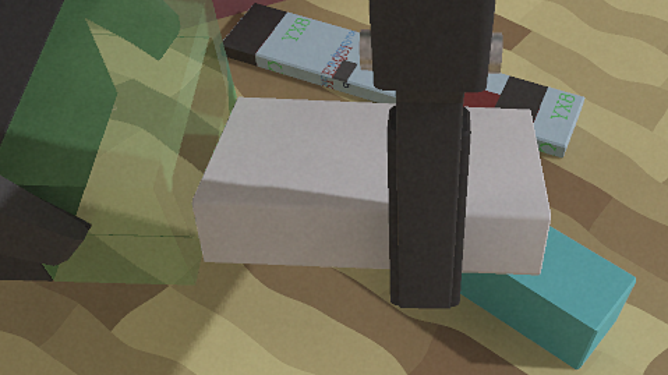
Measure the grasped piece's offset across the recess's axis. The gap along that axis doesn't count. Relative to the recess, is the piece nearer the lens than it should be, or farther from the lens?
Nearer
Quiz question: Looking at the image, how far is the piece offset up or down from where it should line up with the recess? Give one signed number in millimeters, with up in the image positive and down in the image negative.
-8 mm
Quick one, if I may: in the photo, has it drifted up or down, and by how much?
Down, 8 mm
